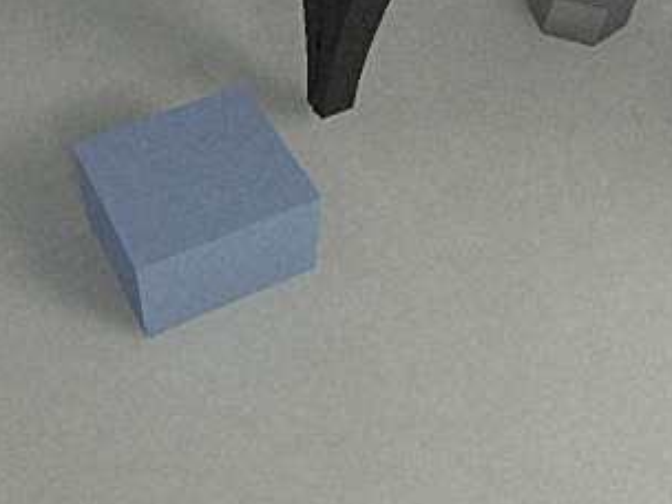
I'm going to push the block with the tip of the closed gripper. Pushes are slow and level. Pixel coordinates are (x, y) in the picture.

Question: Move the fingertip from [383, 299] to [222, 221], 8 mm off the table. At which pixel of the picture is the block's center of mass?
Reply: [196, 207]

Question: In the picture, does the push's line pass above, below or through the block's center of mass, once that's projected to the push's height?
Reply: Above it

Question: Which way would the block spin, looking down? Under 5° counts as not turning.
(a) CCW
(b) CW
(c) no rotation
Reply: a
